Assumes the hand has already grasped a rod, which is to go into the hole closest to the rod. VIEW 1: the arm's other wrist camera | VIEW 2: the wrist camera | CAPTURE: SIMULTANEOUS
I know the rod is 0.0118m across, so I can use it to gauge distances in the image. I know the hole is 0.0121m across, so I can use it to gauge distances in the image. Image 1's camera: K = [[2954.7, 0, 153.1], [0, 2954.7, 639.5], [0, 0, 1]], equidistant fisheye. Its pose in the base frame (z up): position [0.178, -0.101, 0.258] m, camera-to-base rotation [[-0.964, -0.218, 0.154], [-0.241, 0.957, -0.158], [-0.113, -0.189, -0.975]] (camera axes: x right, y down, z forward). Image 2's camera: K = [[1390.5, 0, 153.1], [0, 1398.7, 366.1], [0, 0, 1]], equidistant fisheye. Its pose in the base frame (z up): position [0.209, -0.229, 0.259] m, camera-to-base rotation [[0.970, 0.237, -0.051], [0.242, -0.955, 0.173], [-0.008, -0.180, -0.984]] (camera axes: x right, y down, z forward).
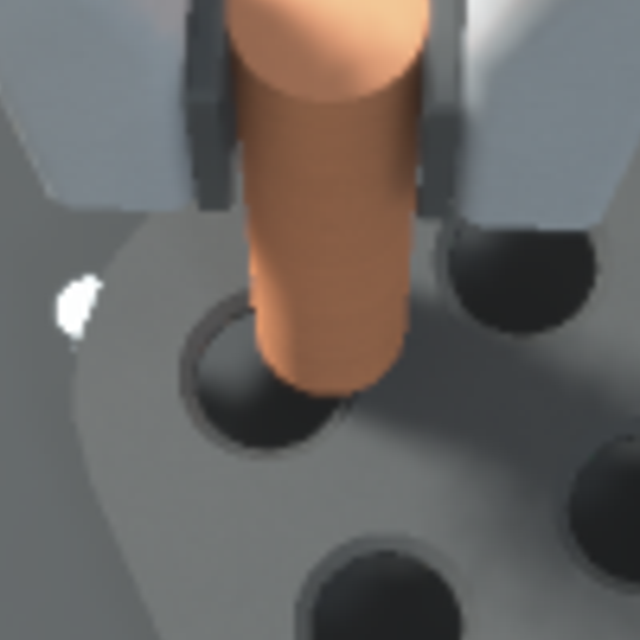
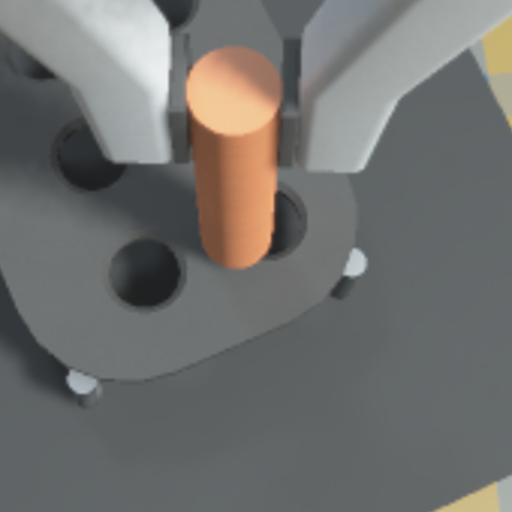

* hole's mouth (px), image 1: (268, 373)
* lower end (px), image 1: (330, 323)
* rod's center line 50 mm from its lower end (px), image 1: (328, 93)
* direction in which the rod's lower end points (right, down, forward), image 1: [0.06, 0.18, 0.98]
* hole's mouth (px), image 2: (265, 219)
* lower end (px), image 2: (236, 234)
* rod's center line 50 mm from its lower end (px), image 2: (234, 129)
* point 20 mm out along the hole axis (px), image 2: (274, 183)
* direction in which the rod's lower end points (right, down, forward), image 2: [0.06, 0.18, 0.98]
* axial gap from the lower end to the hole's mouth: 2.4 mm
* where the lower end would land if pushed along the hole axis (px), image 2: (235, 237)
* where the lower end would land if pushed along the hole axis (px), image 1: (332, 332)

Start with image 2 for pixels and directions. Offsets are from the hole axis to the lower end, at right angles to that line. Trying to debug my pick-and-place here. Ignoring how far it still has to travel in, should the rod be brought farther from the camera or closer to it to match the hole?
Farther

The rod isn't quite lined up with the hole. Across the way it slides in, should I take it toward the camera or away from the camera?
away

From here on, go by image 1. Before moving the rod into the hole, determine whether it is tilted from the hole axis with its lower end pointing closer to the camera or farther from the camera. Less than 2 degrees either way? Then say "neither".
neither
